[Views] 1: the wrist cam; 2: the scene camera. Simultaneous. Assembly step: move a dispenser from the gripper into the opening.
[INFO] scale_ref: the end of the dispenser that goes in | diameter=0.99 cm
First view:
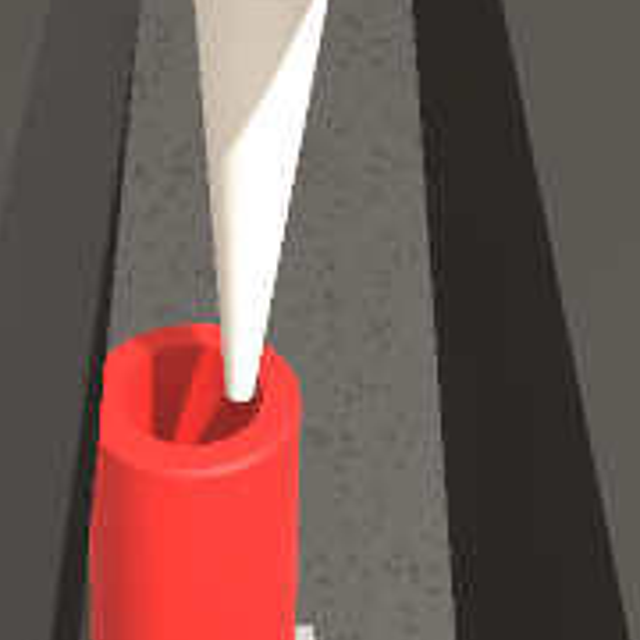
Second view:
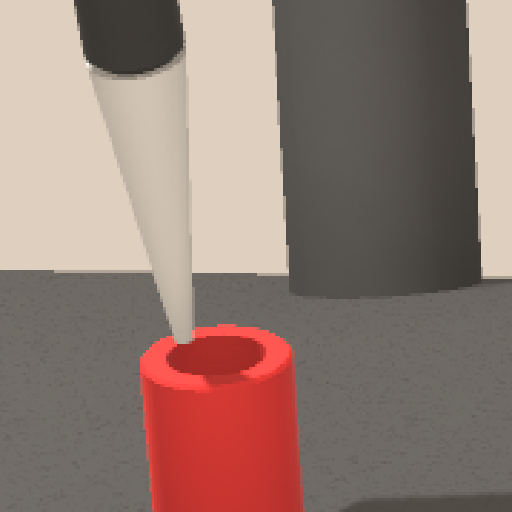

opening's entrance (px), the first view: x=192, y=393
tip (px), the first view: x=239, y=393
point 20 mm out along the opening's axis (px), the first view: x=191, y=173
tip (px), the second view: x=184, y=339
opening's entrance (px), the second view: x=216, y=355
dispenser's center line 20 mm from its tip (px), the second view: x=156, y=176
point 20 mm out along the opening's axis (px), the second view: x=202, y=179
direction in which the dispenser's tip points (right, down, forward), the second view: [0.04, 0.84, 0.54]
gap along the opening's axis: 1 mm
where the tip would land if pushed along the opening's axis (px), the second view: x=185, y=350
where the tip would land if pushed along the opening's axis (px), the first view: x=239, y=406
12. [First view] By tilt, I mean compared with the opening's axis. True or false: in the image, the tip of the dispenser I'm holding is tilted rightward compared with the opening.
False
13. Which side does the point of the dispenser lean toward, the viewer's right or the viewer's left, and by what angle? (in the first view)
The viewer's left, 2.4°
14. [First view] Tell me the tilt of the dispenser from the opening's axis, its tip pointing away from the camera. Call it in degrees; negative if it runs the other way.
-9.1
